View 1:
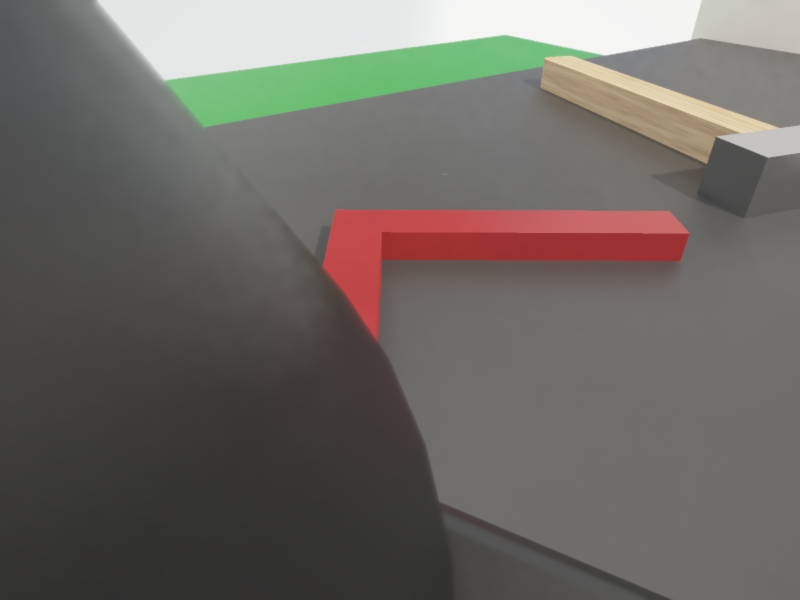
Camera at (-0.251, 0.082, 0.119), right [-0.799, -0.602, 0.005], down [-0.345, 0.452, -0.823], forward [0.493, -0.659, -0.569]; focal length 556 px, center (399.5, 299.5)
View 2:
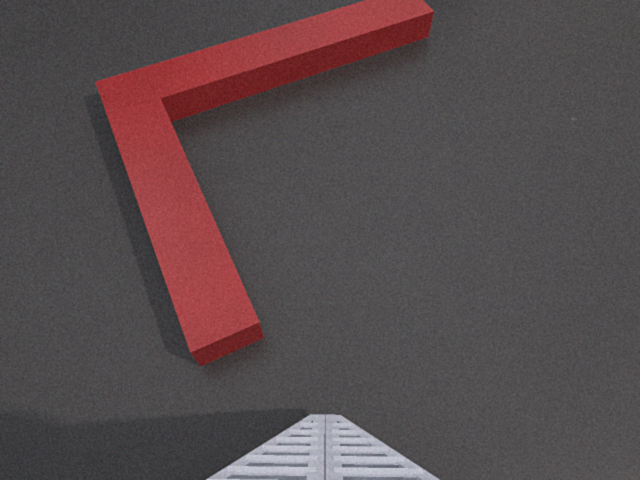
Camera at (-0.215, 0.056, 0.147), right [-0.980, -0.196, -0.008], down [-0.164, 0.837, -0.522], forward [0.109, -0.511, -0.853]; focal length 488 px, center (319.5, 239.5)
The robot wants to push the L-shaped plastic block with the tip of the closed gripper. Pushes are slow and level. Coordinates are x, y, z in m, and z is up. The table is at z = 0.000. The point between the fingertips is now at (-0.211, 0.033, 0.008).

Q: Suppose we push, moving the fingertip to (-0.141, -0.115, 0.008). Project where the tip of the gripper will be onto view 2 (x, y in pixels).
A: (232, 50)

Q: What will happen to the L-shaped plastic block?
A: It slides along with almost no turn.

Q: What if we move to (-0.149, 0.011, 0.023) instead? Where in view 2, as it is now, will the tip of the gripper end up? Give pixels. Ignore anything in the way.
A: (123, 298)

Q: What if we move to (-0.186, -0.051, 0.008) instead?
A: (303, 177)

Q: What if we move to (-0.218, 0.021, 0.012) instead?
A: (361, 393)
